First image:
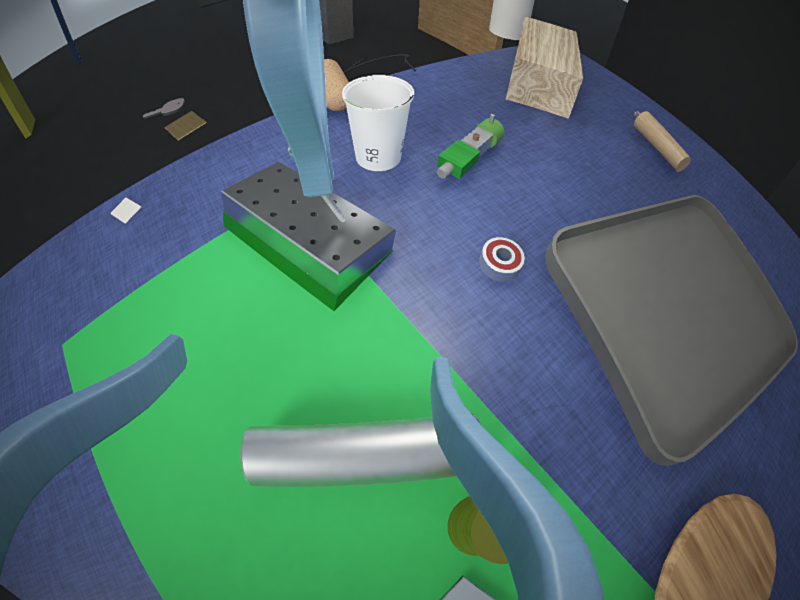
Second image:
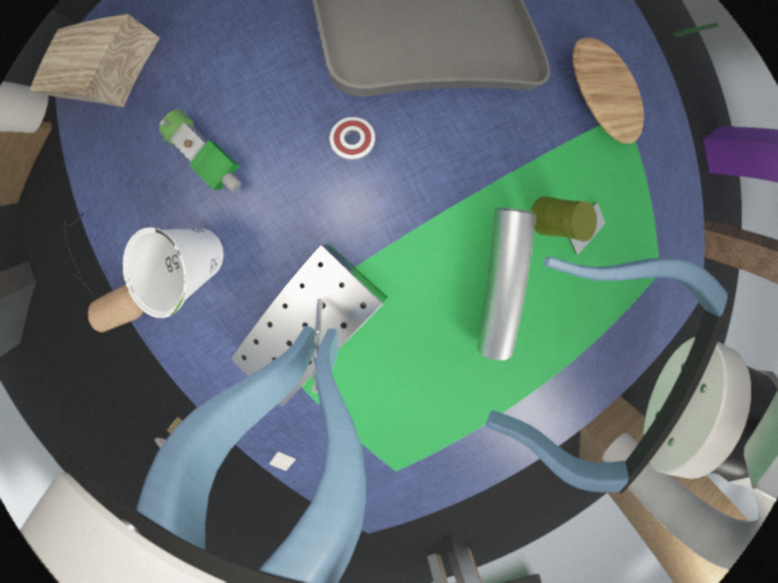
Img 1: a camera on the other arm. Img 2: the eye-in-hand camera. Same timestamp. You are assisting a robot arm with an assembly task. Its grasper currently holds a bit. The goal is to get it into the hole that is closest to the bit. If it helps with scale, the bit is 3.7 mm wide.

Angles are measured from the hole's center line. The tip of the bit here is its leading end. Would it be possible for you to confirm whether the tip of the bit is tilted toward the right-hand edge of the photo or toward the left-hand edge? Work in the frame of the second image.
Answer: It is tilted toward the left-hand edge.
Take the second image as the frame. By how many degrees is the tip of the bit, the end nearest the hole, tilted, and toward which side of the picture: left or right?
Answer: 9.8° to the left
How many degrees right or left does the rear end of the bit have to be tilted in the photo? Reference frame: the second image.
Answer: 9.8° left.
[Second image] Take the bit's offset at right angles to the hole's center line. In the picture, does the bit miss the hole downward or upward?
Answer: It misses upward in the picture.
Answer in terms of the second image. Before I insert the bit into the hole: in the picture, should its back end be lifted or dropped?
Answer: Lifted
